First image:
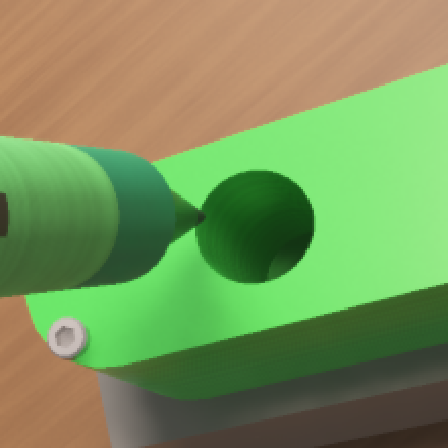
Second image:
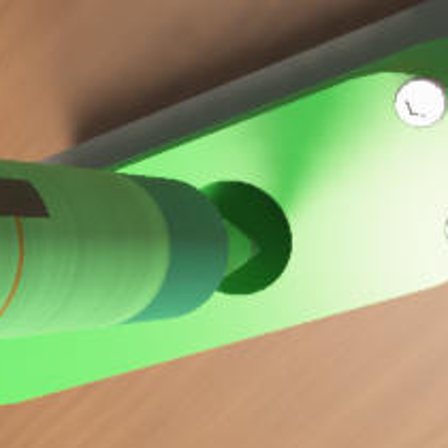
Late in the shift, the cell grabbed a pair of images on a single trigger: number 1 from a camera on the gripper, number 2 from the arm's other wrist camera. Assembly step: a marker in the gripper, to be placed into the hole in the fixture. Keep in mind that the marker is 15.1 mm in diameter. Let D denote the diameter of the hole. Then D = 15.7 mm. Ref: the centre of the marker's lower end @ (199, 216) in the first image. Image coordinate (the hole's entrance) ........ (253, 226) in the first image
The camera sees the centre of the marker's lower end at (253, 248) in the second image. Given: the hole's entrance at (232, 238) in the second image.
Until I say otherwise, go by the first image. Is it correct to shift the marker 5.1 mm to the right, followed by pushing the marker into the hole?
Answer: Not yet. Tilt the marker's back end 3° to the right and 14° toward the top of the picture, pivoting on its leading end. Then make that move, and guide it straight in.
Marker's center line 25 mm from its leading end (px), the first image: (128, 216)
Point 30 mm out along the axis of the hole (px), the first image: (180, 165)
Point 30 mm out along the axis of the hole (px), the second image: (143, 300)
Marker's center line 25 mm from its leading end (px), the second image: (179, 248)
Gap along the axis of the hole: 6.9 mm
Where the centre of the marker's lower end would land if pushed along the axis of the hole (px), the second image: (270, 235)
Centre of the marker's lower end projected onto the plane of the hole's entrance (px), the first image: (215, 228)

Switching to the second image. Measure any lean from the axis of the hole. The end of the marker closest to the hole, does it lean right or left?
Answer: It leans right.
